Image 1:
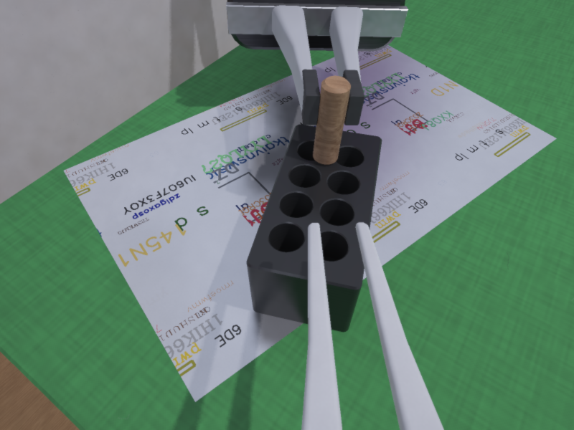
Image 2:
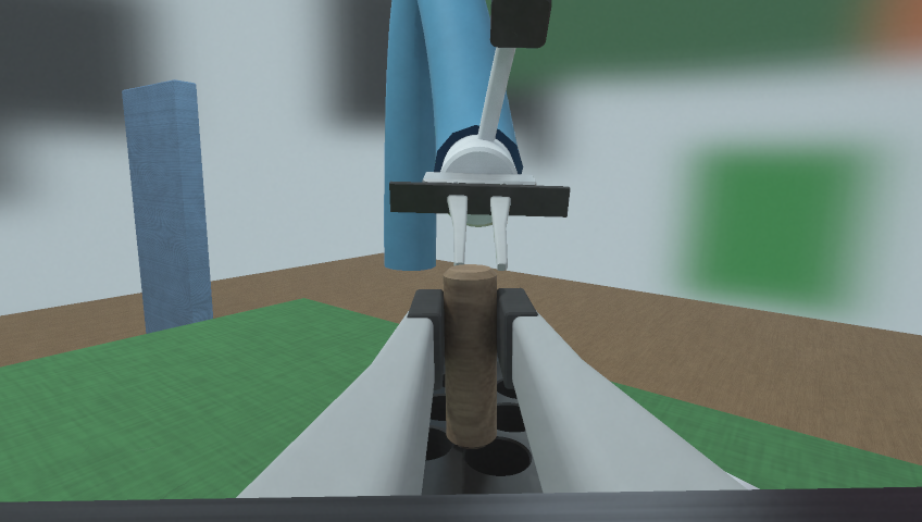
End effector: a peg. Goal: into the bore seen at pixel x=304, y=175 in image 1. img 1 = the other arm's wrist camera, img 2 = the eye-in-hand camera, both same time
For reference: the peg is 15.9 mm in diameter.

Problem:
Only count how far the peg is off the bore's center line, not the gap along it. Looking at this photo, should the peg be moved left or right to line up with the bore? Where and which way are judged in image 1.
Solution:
It should be moved left.
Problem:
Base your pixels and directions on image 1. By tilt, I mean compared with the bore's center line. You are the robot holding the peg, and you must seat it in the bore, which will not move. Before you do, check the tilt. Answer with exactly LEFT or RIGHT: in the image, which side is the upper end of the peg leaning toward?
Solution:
RIGHT
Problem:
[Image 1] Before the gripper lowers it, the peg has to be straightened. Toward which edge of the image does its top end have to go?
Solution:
Left
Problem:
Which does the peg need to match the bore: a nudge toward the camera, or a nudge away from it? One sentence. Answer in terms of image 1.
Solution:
It needs a nudge toward the camera.
